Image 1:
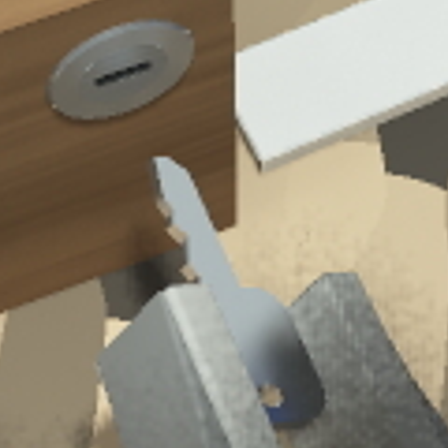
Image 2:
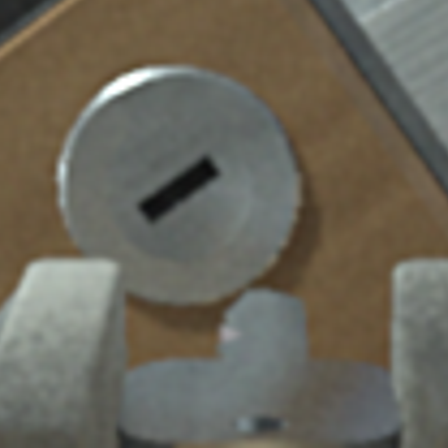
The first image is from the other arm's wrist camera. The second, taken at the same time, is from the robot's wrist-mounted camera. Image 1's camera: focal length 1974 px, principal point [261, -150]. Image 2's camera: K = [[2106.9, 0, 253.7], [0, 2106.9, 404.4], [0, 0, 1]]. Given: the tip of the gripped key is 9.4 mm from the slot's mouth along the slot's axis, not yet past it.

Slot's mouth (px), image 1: [123, 73]
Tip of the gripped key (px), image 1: [156, 160]
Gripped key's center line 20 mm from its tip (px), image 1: [206, 272]
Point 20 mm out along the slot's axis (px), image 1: [170, 183]
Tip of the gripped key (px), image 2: [258, 302]
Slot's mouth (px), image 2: [179, 189]
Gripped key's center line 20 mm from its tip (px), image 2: [259, 363]
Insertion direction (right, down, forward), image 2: [0.03, -0.29, 0.96]
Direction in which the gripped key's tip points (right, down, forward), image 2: [0.00, -0.30, 0.95]
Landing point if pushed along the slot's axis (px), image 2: [261, 279]
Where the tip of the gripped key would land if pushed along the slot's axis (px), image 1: [135, 110]
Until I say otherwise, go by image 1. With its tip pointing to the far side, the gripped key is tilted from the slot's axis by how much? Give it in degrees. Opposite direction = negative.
-2
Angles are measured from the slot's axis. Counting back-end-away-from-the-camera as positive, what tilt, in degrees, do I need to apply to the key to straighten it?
-2 degrees
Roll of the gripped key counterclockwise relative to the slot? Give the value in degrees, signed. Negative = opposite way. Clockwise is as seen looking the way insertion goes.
-36
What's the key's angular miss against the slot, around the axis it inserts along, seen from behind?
36 degrees clockwise
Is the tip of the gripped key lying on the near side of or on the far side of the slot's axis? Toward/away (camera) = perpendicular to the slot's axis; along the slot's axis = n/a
Far side
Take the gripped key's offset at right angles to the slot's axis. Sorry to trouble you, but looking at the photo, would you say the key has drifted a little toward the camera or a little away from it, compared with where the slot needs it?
away
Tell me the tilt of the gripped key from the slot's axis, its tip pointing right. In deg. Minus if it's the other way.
-1
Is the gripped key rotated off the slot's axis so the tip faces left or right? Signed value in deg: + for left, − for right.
1
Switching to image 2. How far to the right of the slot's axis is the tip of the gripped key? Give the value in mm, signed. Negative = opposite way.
8
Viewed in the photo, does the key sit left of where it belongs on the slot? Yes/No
No
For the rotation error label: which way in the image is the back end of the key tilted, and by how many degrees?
Right, 2°
